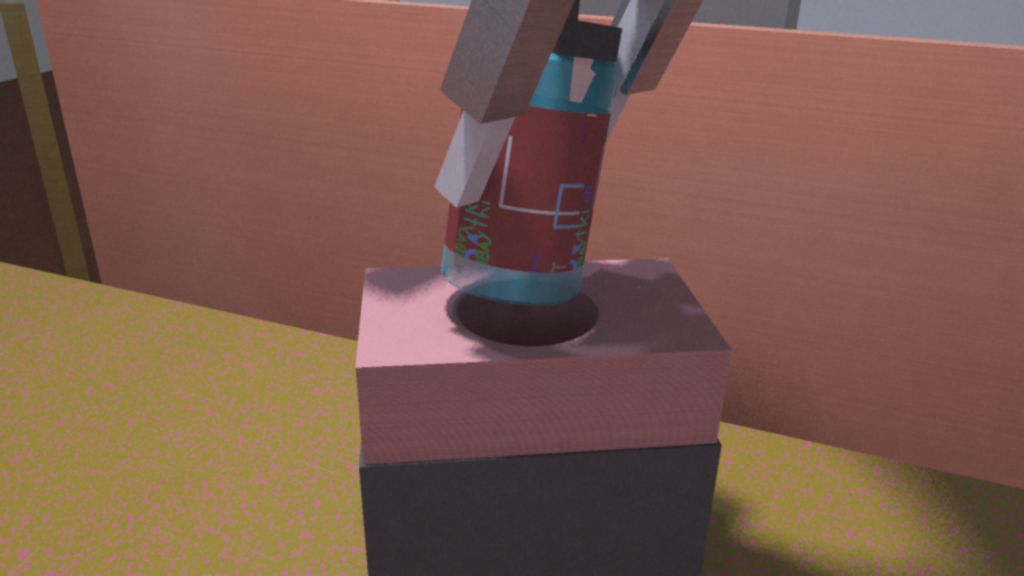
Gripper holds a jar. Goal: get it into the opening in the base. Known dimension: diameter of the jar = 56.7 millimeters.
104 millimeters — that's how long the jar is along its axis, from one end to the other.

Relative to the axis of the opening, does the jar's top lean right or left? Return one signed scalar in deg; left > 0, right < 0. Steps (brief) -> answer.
Bottom at (509, 282)
50 mm back along its center line: (528, 161)
If it were straight, that would be at (511, 164)
The difference has a component of 16.3 px right
At about 2.6 px/mm, that's 16.3 / 2.6 = 6.3 mm
Its top leans asin(6.3 / 50) = 7° that way, so its bottom points left
Answer: -7
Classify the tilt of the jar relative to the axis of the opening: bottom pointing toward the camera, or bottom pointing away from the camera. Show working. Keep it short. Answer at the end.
If it were straight, the jar would be seen about 64° from end-on
It's seen about 73° from end-on
Its top leans 73 - 64 = 9° away from the camera, so its bottom points toward the camera
Answer: toward
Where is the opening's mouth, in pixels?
(527, 310)
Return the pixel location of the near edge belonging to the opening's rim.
(527, 346)
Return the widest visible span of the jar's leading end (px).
129
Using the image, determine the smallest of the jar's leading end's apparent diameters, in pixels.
38
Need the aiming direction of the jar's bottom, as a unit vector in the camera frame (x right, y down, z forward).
[-0.15, 0.94, 0.30]
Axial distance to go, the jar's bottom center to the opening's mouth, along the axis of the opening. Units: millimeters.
11.9 mm
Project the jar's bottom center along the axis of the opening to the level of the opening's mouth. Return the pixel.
(509, 308)
